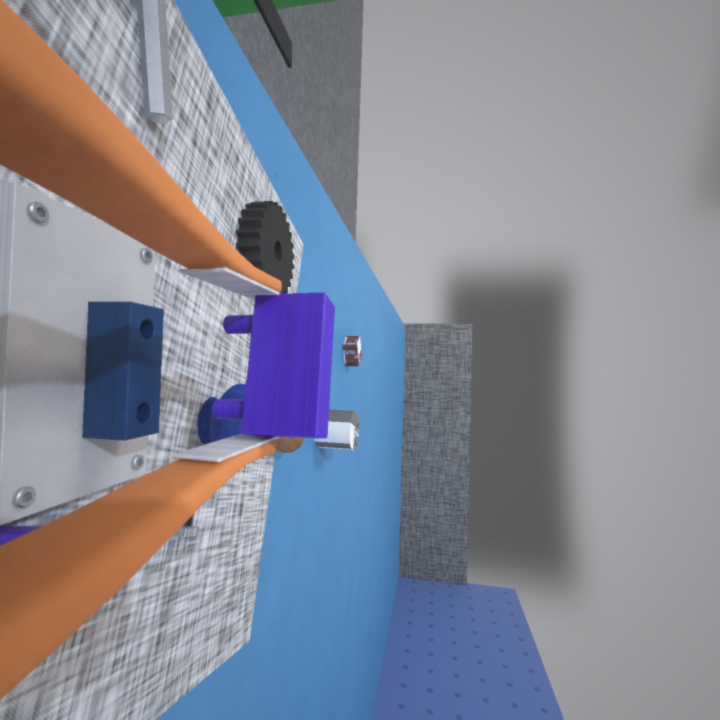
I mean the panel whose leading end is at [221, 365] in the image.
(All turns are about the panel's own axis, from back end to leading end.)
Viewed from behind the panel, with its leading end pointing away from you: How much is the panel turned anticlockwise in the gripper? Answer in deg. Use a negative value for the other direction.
-11.5
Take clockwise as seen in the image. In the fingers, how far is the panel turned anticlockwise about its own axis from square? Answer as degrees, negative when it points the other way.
-11.5
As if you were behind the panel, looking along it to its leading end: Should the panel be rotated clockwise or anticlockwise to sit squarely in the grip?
Anticlockwise
